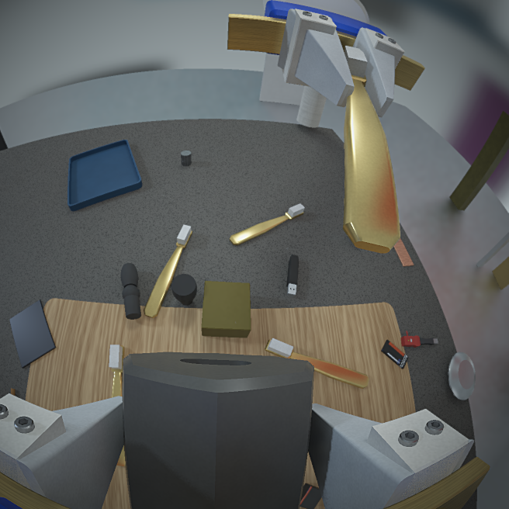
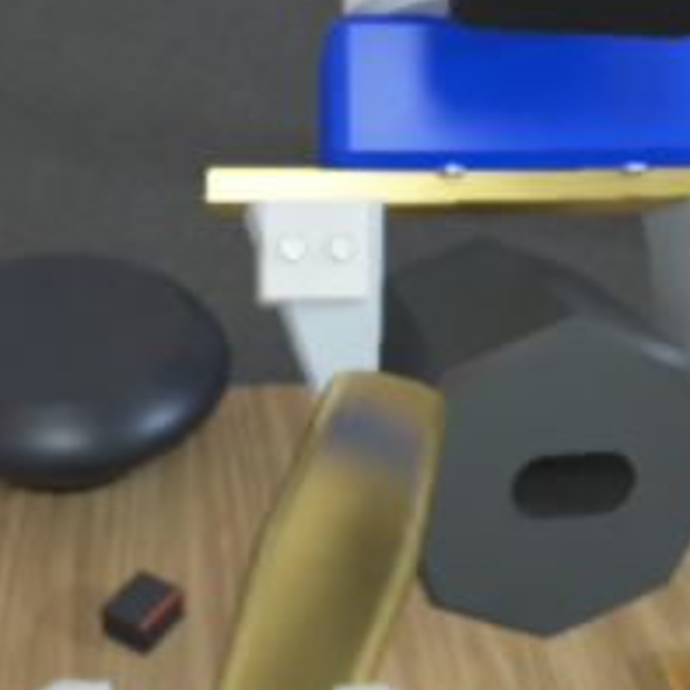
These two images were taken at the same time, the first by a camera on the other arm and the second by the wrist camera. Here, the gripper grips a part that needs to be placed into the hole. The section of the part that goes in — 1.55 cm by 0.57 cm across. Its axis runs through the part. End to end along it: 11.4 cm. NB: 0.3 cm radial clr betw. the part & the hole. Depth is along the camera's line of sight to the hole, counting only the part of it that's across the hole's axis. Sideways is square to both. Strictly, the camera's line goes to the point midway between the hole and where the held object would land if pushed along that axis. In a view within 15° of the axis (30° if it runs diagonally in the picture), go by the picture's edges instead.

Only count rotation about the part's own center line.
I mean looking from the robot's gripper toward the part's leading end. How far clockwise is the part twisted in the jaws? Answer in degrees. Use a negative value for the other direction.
10

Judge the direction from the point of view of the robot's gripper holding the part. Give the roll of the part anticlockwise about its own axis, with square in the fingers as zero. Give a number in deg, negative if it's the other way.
-10

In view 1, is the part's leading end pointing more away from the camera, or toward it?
toward
